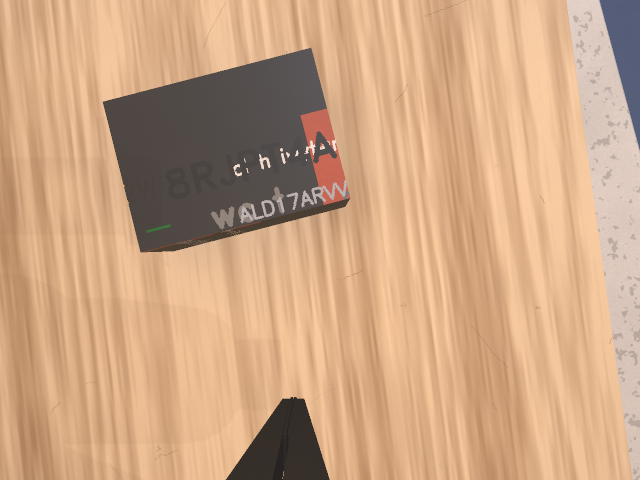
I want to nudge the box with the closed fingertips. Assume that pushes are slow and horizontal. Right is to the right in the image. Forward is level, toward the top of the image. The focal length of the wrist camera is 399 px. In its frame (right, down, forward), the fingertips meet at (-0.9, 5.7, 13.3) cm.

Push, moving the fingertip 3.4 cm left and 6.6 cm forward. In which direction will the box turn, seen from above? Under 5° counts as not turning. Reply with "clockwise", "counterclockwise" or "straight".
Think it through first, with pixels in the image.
The push goes from (293, 412) to (193, 213).
In the image, it goes mostly up.
The center of mass is at (235, 159). Projected to the push's height, it's at (232, 155).
The push's line passes left of the center of mass.
Pushing up, left of the center of mass, turns it clockwise.
Answer: clockwise
